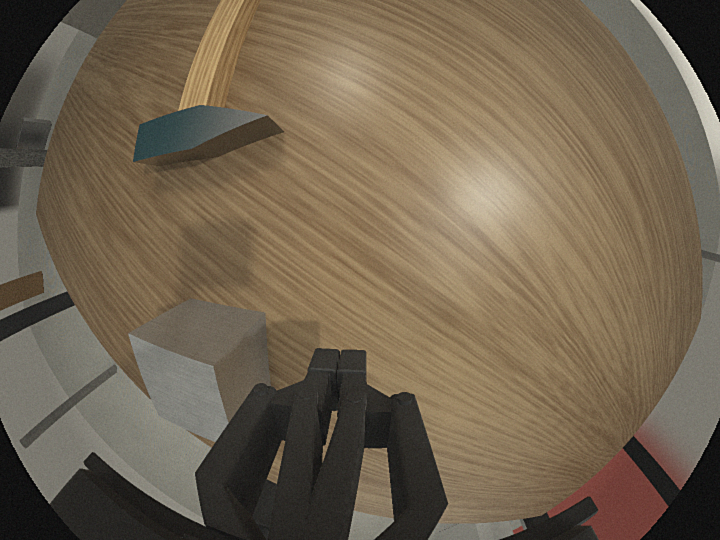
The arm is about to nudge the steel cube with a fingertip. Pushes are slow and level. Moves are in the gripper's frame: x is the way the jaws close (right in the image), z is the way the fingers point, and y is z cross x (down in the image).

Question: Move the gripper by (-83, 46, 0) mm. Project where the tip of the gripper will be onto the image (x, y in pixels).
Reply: (209, 411)

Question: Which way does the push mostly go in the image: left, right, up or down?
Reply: left

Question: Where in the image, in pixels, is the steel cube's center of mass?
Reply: (206, 367)

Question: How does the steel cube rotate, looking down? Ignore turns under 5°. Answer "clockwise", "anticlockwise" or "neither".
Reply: clockwise

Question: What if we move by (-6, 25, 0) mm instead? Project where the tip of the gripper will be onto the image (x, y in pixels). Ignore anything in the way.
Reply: (329, 408)

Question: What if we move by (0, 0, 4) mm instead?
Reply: (341, 365)
